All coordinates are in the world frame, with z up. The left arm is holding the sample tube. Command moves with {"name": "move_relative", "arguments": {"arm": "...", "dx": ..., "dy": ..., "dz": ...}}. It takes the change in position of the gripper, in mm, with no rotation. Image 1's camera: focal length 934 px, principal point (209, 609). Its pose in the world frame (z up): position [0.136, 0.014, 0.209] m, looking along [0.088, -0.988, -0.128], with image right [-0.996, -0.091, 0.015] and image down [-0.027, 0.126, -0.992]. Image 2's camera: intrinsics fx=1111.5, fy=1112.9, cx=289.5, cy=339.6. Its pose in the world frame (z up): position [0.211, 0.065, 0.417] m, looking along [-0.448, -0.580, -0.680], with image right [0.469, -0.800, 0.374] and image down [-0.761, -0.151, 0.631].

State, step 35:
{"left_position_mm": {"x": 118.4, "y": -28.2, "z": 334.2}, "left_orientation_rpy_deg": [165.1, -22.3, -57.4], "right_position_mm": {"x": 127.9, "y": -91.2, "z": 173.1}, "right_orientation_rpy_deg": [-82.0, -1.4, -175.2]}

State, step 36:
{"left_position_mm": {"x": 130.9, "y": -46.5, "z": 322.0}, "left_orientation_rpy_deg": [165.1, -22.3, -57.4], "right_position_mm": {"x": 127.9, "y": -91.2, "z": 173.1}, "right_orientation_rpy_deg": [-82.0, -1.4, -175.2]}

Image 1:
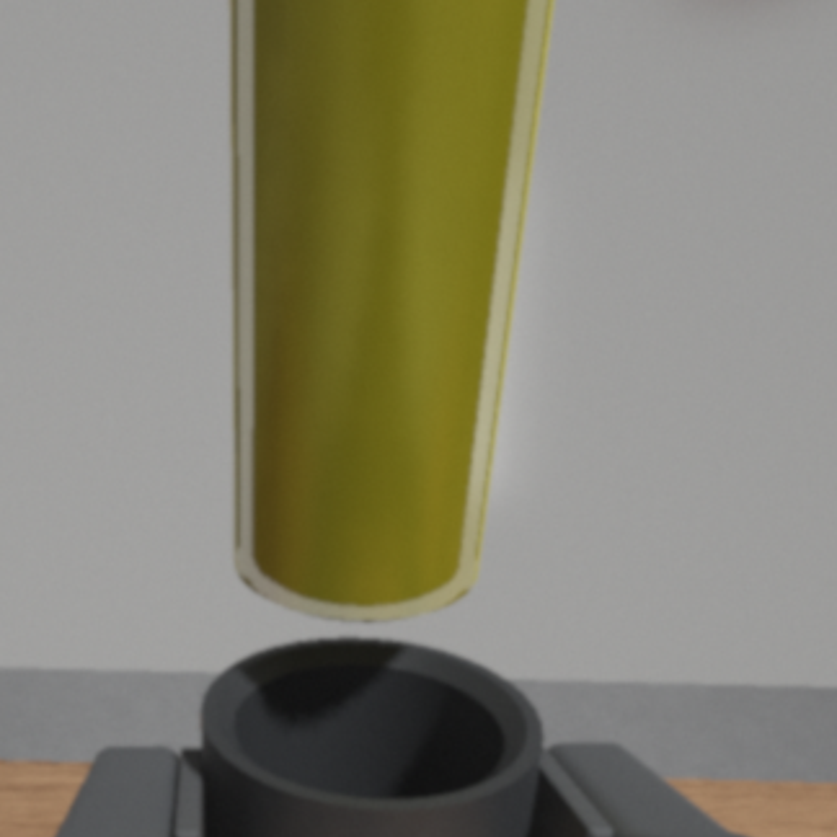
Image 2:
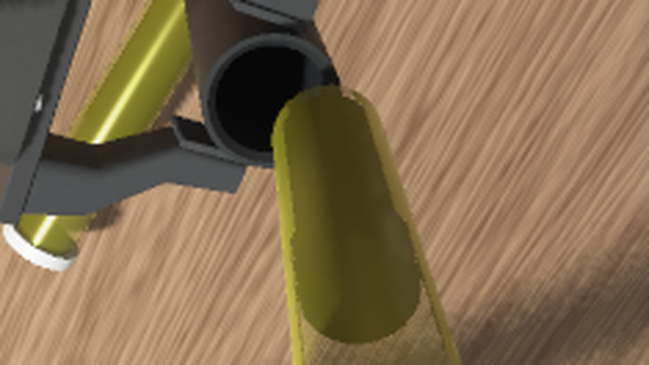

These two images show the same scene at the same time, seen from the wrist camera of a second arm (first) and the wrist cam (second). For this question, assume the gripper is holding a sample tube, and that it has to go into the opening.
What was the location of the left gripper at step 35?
{"x": 118.4, "y": -28.2, "z": 334.2}
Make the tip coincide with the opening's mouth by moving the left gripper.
{"name": "move_relative", "arguments": {"arm": "left", "dx": -1.4, "dy": 9.9, "dz": -14.4}}
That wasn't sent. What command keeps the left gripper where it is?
{"name": "move_relative", "arguments": {"arm": "left", "dx": 0.0, "dy": 0.0, "dz": 0.0}}
